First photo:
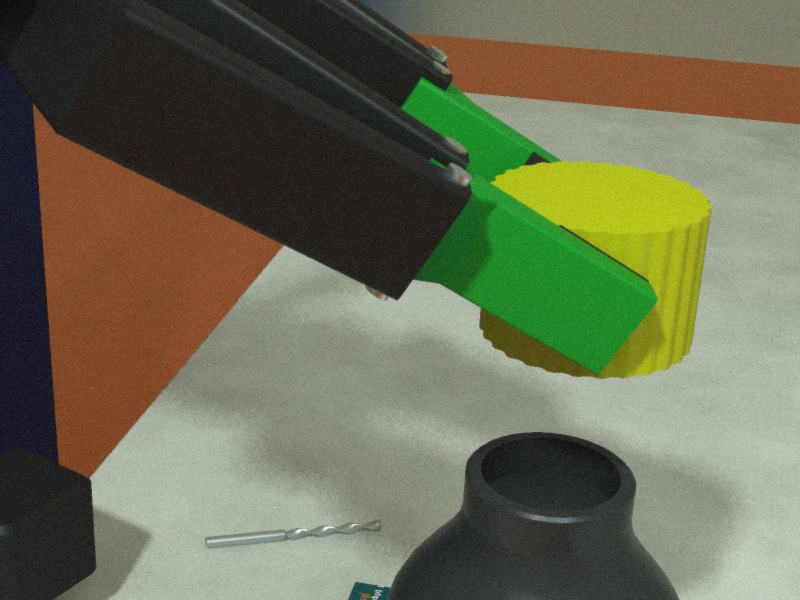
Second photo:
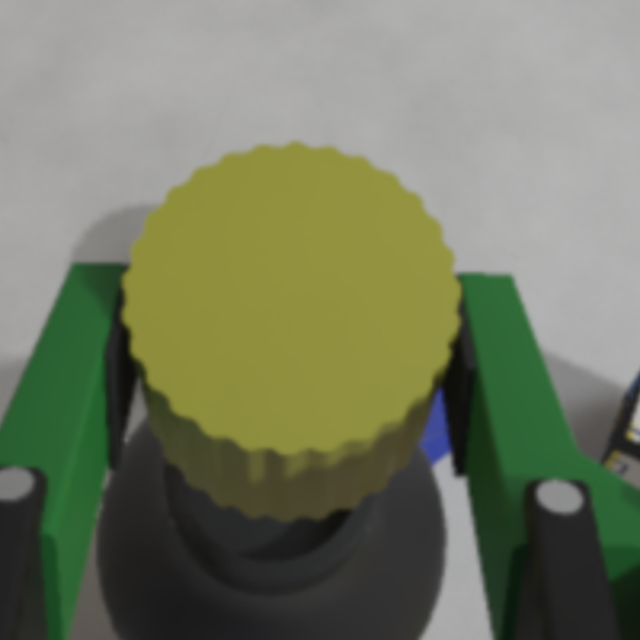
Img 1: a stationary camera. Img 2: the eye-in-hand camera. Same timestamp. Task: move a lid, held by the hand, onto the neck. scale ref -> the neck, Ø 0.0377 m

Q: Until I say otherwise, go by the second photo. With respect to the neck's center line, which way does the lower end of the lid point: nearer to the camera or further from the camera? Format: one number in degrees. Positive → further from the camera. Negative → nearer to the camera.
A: 0
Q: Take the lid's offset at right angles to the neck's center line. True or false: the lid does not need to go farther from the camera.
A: True
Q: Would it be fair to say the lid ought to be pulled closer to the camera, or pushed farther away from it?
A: pulled
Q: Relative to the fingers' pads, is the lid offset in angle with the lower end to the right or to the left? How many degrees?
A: 0°
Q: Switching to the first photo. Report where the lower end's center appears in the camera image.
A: [584, 330]
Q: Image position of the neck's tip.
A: [550, 472]
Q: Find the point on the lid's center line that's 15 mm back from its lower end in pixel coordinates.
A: [591, 263]
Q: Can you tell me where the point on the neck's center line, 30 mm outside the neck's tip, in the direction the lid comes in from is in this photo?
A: [563, 350]
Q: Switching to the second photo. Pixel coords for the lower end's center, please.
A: [289, 370]
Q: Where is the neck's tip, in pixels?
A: [272, 467]
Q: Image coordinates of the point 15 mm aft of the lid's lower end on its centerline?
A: [291, 330]
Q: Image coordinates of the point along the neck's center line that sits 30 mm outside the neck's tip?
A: [272, 407]
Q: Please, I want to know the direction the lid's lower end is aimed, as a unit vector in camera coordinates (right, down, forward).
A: [-0.03, 0.58, 0.81]
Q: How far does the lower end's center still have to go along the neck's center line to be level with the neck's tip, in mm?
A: 35.8 mm
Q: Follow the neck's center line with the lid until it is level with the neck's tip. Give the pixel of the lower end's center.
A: [287, 447]
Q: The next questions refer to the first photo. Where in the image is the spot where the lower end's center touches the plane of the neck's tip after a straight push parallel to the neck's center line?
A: [568, 478]
